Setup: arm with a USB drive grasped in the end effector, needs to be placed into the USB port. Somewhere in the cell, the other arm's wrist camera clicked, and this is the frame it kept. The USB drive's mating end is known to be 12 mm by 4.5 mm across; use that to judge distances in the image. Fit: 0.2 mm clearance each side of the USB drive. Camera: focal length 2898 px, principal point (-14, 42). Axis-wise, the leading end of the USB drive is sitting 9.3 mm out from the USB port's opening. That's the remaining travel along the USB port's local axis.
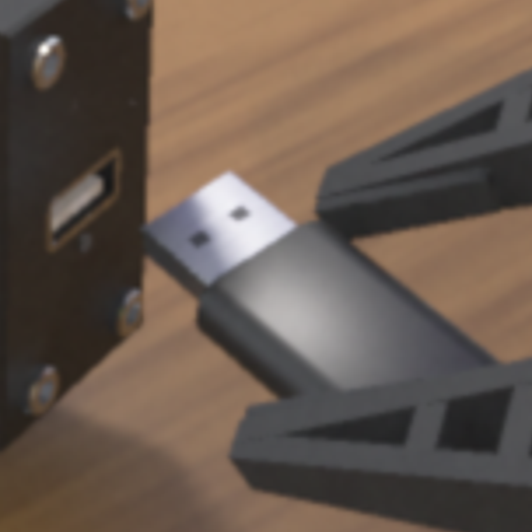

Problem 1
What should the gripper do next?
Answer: Swing the USB drive's tail end 16° toward the top of the picture and 14° away from the viewer, pivoting on its tip. Roll it 15° clockwise, as seen from its tail end. Shift the USB drive 2.4 mm toward the bottom of the picture and 5.1 mm toward the viewer. Then push it straight in.
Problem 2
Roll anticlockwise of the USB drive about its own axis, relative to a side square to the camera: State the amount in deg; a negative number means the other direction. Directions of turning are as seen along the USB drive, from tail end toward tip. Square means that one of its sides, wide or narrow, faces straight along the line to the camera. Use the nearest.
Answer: -29
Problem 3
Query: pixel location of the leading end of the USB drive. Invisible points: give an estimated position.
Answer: (187, 213)
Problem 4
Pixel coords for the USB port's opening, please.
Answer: (84, 199)
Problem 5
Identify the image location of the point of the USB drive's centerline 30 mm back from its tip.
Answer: (378, 371)
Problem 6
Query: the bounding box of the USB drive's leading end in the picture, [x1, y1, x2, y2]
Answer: [139, 169, 233, 256]
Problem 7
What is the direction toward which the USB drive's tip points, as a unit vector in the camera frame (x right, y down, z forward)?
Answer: [-0.57, -0.48, 0.66]
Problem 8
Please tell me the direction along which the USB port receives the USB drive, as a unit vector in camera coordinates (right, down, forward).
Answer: [-0.83, -0.28, 0.49]
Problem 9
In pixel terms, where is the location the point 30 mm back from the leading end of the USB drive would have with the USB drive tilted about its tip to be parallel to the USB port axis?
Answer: (446, 306)
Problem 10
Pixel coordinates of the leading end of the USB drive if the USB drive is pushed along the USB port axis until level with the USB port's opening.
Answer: (111, 186)
